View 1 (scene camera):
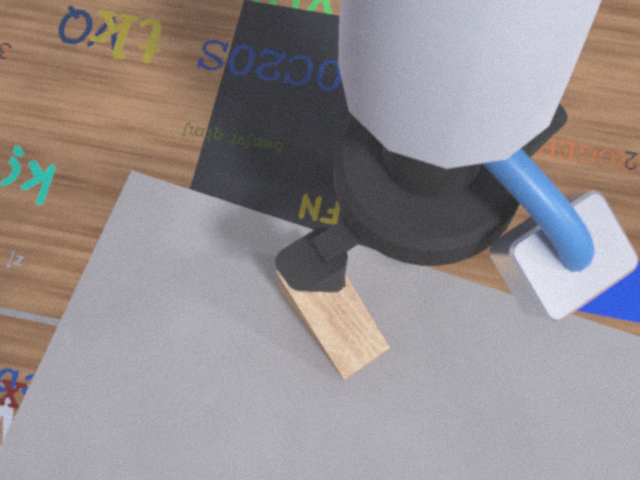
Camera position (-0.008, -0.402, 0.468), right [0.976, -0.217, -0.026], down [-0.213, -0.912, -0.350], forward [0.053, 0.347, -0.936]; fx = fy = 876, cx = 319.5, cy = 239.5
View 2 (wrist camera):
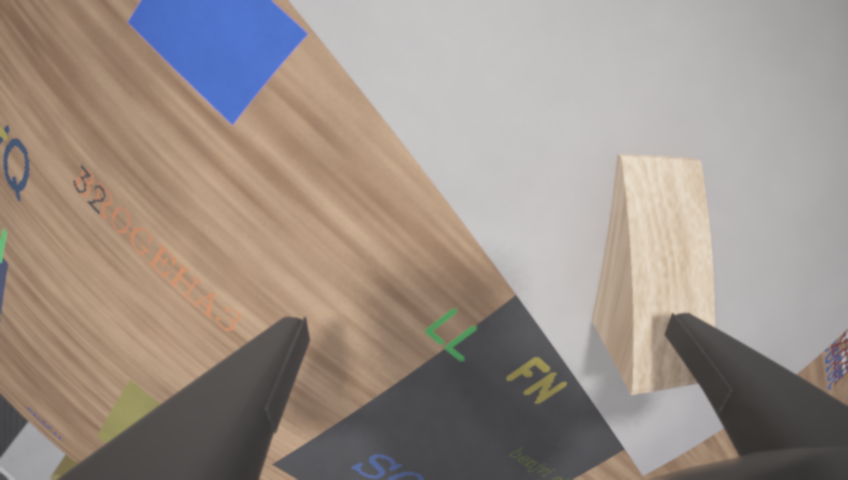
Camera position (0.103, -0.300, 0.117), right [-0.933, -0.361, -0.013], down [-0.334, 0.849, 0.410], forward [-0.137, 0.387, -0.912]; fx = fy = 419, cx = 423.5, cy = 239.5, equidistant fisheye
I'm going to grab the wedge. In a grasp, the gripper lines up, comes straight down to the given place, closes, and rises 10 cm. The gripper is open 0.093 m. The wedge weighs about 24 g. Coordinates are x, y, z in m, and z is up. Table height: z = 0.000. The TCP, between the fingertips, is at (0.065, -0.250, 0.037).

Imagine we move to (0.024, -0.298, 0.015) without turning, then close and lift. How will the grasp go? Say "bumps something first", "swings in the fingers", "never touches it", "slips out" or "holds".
never touches it
